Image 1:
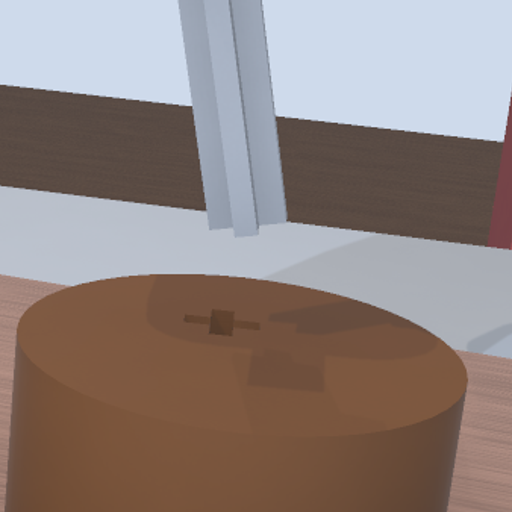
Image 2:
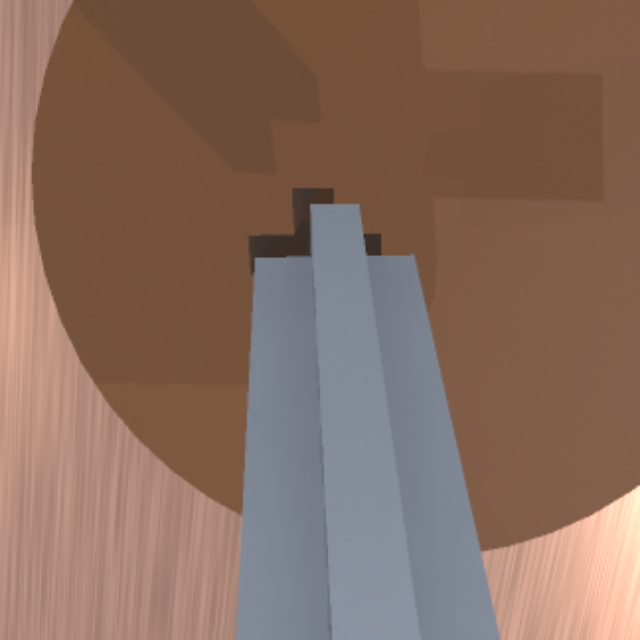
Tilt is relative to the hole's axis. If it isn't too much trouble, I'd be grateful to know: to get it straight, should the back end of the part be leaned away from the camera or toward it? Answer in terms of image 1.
Away

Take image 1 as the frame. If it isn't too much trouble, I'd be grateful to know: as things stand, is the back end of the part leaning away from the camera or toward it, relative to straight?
Toward

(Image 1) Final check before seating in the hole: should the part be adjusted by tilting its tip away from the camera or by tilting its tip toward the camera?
It should be adjusted by tilting its tip 6° toward the camera.

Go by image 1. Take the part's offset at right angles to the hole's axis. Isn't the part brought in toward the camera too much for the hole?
Yes

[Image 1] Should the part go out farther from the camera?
Yes

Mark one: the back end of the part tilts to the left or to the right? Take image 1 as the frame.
left

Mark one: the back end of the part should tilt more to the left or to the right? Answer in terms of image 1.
right

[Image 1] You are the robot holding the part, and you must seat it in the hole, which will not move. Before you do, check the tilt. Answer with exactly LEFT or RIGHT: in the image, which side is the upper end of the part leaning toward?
LEFT

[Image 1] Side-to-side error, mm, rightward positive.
3.1 mm

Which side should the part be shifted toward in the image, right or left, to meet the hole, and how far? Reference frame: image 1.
Left, 3.1 mm

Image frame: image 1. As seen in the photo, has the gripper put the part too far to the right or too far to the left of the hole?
It has put it too far to the right.

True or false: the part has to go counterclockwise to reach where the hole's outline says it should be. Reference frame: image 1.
True.
